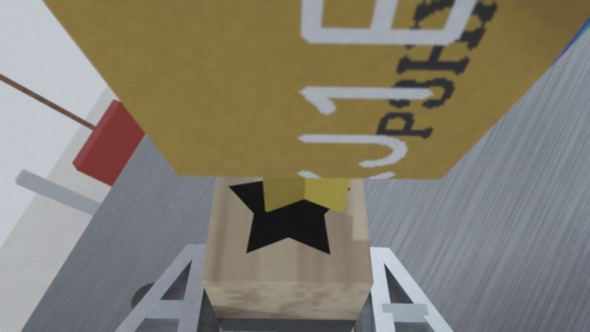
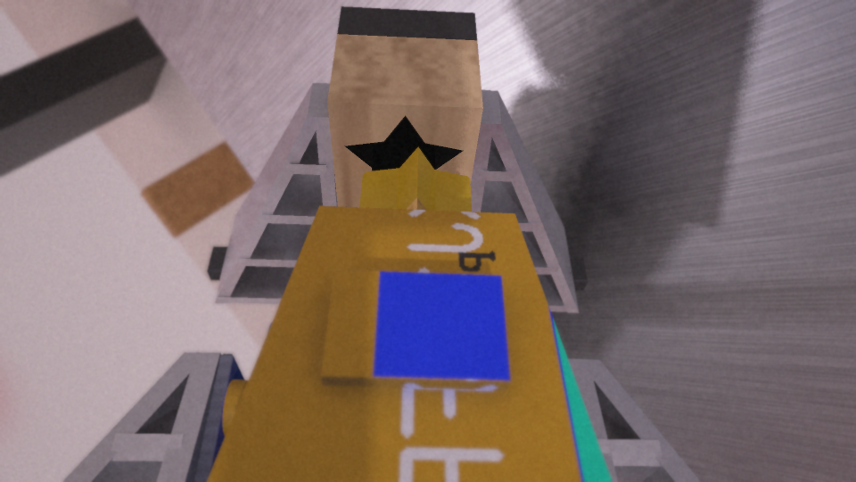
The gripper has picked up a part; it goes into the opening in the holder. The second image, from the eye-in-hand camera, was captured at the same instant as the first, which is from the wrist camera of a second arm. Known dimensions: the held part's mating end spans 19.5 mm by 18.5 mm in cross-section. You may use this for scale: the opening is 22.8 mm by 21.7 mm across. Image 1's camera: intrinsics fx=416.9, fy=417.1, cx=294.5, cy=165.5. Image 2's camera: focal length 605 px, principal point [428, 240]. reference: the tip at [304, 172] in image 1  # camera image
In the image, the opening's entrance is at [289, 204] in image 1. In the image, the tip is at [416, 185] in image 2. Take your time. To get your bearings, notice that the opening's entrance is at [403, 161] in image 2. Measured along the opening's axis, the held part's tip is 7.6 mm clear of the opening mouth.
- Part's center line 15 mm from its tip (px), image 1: [307, 107]
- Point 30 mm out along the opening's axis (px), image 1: [291, 76]
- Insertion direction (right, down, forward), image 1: [-0.02, 0.59, 0.80]
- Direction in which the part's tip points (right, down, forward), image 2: [0.00, -0.79, 0.61]
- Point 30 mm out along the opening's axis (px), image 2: [400, 293]
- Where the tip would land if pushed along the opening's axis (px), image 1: [302, 196]
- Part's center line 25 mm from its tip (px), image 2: [413, 299]
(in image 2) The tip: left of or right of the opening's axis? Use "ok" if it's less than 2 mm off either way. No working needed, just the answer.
Right
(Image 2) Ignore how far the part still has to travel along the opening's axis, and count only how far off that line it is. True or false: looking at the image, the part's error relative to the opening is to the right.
True
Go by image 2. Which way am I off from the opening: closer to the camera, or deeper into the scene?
Closer to the camera.
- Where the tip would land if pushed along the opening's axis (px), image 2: [416, 156]
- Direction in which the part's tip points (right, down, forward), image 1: [-0.01, 0.61, 0.79]
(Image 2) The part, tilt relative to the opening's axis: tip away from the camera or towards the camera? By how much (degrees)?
1 deg away
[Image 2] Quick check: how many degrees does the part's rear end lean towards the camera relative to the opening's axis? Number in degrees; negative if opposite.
1
